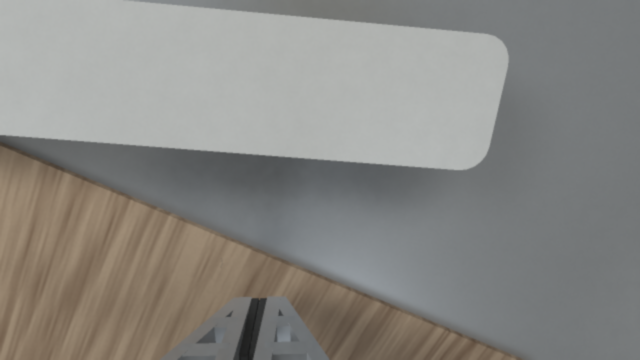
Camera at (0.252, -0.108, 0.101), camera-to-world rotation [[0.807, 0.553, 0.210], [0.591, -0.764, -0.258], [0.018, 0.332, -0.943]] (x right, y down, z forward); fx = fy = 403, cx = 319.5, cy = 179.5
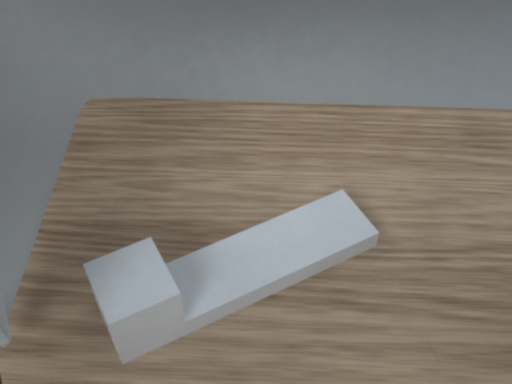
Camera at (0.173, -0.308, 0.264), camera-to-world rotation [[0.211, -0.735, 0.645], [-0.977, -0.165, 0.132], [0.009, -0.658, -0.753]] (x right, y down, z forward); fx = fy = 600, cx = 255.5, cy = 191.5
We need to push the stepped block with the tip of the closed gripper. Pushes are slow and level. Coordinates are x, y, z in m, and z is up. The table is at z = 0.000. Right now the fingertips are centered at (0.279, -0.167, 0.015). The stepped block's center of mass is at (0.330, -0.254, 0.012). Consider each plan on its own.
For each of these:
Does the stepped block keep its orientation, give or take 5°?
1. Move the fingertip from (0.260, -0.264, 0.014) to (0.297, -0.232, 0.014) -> No
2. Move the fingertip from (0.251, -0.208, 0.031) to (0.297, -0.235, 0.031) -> Yes
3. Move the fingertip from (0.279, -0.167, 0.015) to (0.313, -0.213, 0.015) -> Yes
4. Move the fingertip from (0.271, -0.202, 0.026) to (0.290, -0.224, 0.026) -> Yes
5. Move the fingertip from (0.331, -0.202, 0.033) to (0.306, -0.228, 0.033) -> No
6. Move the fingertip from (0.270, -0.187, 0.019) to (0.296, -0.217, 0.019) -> Yes
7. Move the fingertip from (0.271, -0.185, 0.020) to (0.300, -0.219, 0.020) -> Yes
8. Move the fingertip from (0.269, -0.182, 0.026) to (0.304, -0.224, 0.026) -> Yes
